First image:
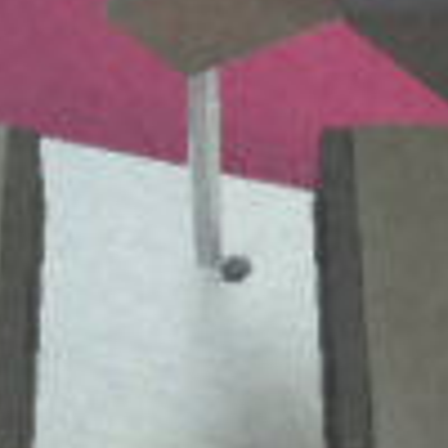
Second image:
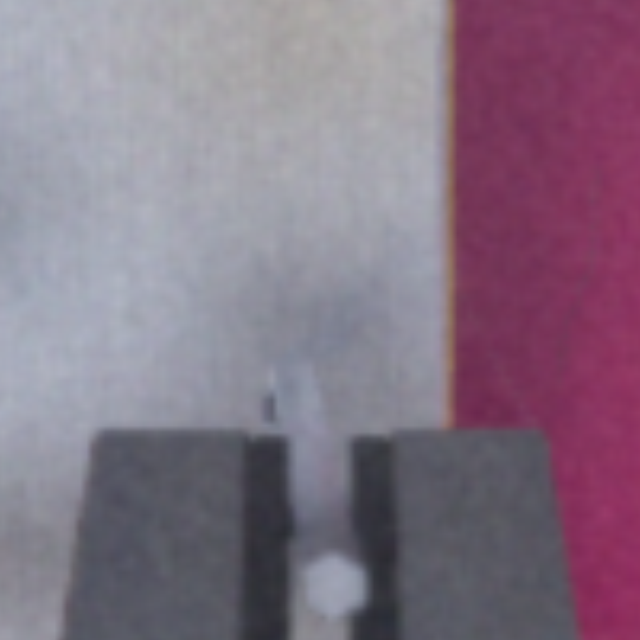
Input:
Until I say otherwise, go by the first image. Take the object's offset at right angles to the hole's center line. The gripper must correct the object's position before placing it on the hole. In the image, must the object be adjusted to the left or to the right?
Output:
To the right
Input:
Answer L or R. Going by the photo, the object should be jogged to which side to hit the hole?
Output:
R
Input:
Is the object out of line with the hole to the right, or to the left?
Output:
left
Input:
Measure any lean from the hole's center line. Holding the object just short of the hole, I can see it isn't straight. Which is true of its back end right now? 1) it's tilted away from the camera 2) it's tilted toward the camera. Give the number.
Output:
1
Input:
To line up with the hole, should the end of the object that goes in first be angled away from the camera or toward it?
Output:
away
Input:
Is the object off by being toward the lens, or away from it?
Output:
Away from the lens, 1 mm.
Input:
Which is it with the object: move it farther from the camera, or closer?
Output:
Move it closer to the camera, 1 mm.
